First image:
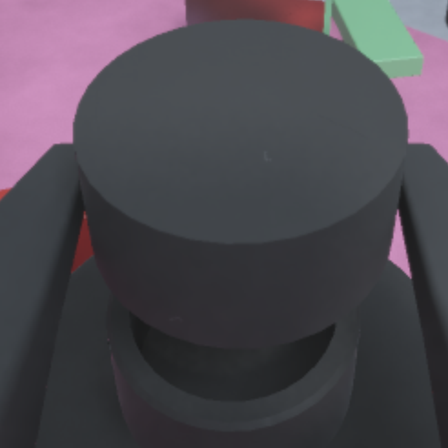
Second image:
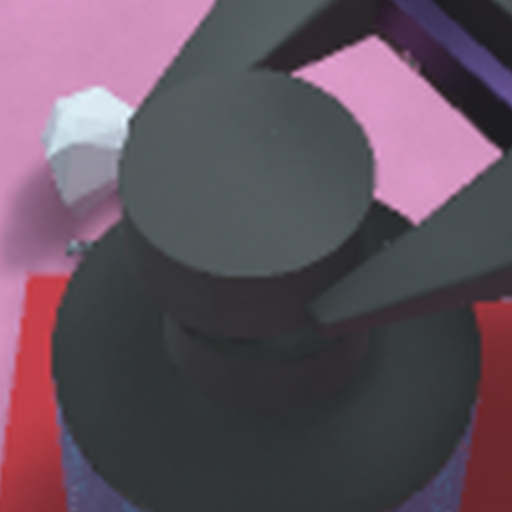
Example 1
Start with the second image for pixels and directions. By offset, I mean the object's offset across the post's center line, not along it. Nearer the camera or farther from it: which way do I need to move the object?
Farther from it.
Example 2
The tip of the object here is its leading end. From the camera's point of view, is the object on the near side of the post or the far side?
The near side.
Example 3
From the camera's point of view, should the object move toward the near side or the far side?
Toward the far side.
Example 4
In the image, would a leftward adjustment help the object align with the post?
No
